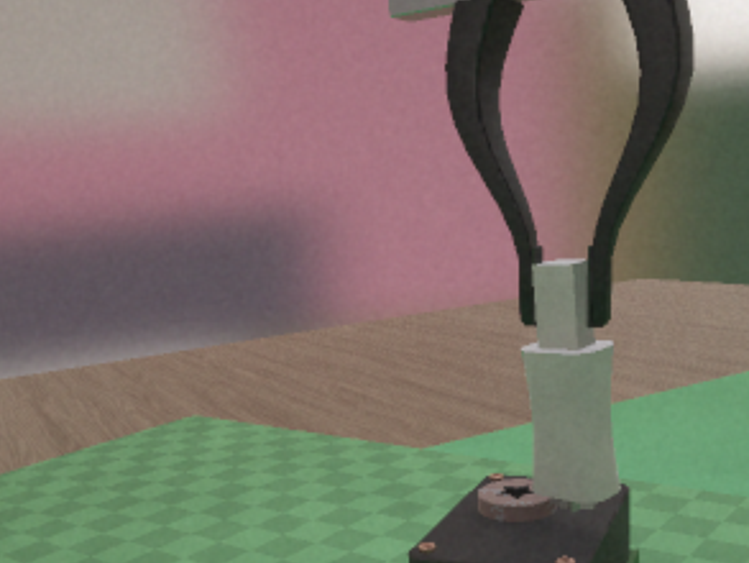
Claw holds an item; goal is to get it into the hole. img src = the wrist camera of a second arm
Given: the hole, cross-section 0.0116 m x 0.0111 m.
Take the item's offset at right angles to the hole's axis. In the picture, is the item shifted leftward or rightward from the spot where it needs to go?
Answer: It's shifted rightward.
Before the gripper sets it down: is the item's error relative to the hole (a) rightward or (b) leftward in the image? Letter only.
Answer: a
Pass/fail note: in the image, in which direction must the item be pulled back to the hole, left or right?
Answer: Left
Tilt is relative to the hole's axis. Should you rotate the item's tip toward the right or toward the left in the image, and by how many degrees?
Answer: Toward the left, 3°
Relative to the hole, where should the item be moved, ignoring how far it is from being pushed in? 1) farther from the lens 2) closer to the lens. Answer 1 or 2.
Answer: 1
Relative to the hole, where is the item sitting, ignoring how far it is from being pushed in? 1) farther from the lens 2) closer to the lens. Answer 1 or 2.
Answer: 2
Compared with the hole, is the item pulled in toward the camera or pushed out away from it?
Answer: Pulled in
